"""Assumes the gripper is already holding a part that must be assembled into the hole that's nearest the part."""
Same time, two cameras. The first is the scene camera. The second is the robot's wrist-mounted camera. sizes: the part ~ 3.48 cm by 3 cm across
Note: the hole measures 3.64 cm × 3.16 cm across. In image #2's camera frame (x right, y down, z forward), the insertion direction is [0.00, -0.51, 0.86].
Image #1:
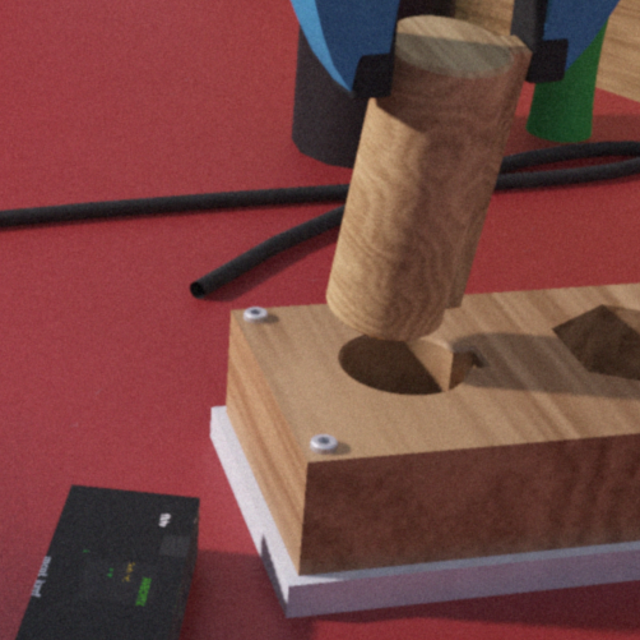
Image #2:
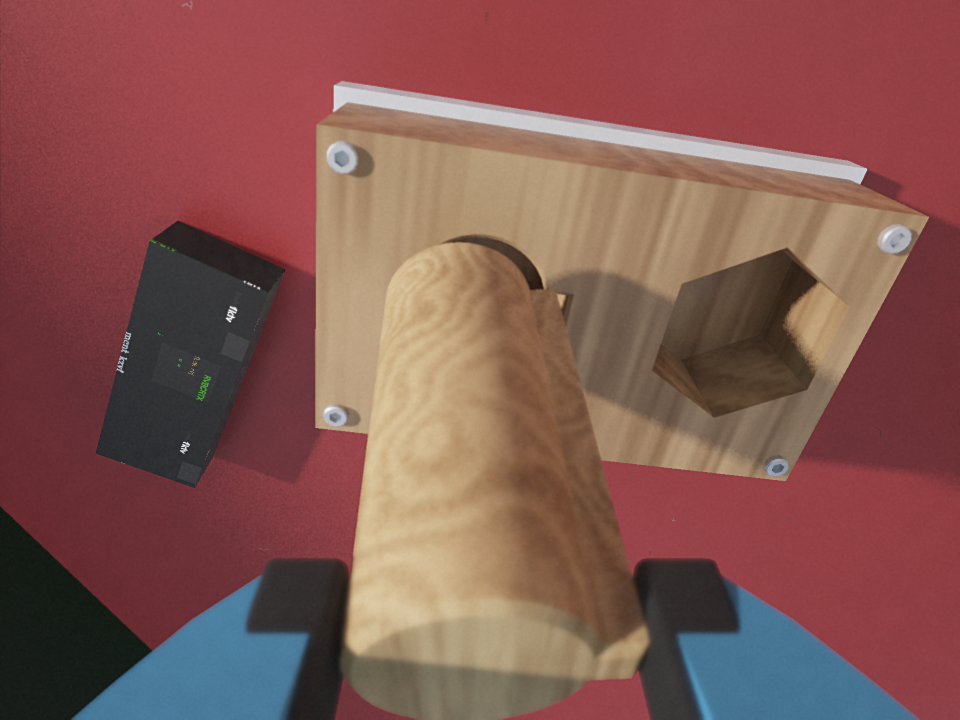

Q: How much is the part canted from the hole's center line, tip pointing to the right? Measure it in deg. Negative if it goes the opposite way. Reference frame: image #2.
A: -3
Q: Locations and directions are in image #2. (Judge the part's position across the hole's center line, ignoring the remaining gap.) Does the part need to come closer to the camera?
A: No.
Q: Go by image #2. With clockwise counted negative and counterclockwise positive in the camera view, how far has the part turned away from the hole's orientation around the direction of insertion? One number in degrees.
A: +8°
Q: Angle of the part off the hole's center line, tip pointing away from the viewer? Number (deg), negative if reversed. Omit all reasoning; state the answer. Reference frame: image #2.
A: -9
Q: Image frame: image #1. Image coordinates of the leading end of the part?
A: (383, 308)
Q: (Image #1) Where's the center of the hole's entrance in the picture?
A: (403, 362)
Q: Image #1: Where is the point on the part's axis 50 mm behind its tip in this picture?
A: (427, 135)
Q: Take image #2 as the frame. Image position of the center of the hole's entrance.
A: (477, 304)
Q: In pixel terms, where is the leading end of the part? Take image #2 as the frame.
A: (458, 303)
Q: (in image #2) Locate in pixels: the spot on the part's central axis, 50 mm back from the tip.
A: (466, 501)
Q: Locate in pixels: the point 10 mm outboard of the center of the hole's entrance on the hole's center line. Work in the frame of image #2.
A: (477, 324)
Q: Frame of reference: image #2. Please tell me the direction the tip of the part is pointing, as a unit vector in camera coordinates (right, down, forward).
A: [-0.05, -0.64, 0.77]
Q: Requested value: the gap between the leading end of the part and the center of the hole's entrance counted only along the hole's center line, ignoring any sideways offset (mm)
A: 13 mm
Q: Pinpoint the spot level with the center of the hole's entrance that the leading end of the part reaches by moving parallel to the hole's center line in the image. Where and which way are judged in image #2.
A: (460, 279)
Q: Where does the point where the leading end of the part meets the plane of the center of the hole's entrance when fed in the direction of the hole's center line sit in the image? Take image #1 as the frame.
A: (379, 353)
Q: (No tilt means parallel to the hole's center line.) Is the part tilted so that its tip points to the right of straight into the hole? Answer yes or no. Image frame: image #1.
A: no
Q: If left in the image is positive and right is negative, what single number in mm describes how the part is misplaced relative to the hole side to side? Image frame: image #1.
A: +6 mm
